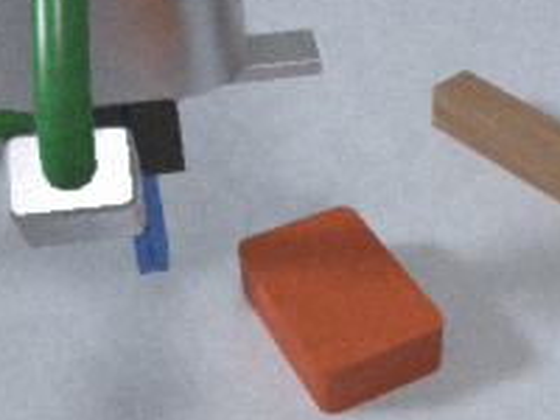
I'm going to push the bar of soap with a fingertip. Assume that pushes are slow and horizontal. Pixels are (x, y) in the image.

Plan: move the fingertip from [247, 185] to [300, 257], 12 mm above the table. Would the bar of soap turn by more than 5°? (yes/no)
no
